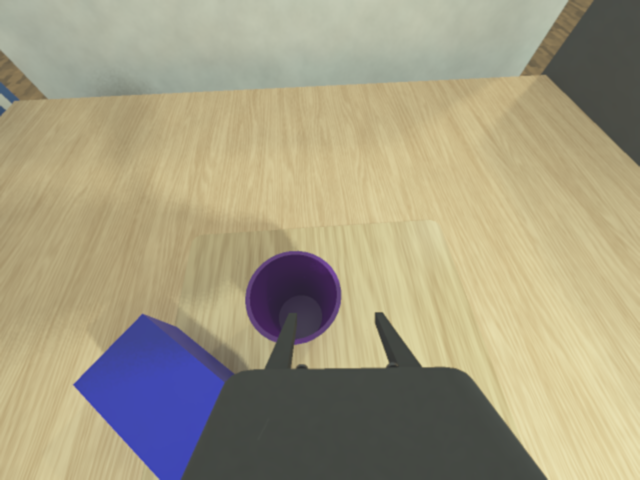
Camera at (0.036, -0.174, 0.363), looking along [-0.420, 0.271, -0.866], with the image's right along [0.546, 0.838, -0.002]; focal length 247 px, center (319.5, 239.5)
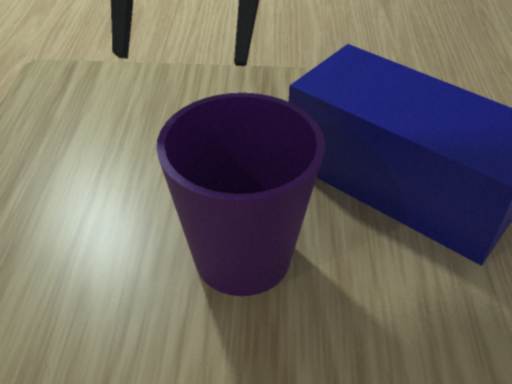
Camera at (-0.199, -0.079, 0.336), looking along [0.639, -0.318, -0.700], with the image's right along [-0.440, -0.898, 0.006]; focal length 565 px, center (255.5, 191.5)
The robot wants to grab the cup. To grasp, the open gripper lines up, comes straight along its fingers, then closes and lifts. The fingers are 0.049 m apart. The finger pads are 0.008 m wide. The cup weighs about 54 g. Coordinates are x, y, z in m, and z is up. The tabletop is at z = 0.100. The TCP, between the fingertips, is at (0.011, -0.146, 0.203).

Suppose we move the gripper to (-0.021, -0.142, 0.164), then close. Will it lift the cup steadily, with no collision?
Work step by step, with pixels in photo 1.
Open fingertips: (286, 291) and (345, 291)
Their height above the table: 0.064 m
Way in: clear.
The fingers overlap it by 0.025 m from their tips.
Width at the pads: 0.011 m
Once gripped, the pads press on it about 10° from head-on.
Weight: about 54 g
Center of mass: (297, 307)
The pads can hold that.
Answer: Yes.

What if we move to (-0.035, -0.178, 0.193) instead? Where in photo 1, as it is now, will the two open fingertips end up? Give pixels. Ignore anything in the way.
(226, 291) and (295, 290)

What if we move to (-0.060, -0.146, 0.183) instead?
(255, 249) and (314, 248)
